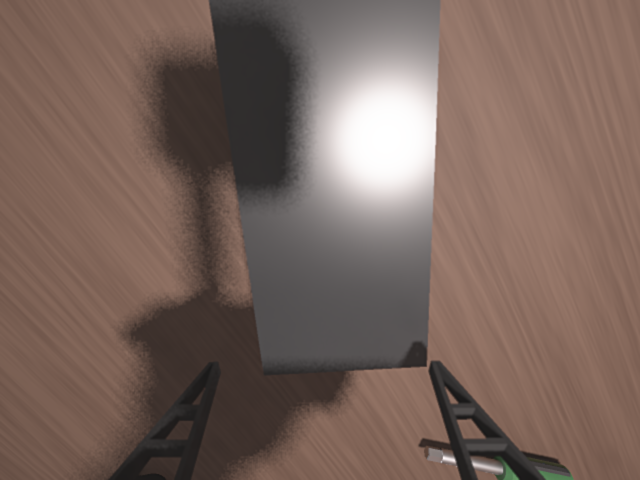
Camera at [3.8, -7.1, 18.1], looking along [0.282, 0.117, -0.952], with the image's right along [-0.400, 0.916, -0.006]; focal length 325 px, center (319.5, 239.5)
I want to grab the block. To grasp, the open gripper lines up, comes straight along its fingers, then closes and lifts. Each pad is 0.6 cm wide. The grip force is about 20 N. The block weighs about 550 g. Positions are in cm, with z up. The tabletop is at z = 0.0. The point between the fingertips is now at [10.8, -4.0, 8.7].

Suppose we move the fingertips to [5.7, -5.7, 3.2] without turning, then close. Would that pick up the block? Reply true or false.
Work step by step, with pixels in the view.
Open fingertips: [253, 189] and [412, 187]
Their height above the table: 3.2 cm
Way in: clear.
The fingers overlap it by 4.4 cm from their tips.
Width at the pads: 6.5 cm
Once gripped, the pads press on it head-on.
Weight: about 550 g
Center of mass: [332, 193]
The pads can hold that.
Answer: true

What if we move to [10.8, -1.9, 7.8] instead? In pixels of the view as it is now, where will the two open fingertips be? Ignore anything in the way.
[279, 370] and [471, 368]

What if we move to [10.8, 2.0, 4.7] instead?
[361, 353] and [512, 352]

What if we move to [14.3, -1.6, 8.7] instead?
[248, 456] and [437, 455]

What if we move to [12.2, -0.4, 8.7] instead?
[298, 428] and [494, 427]

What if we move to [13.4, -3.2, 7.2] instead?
[227, 398] and [403, 397]

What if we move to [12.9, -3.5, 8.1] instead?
[219, 404] and [408, 403]

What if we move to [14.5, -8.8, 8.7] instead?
[60, 401] and [261, 400]

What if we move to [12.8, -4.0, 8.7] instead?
[202, 409] and [401, 408]
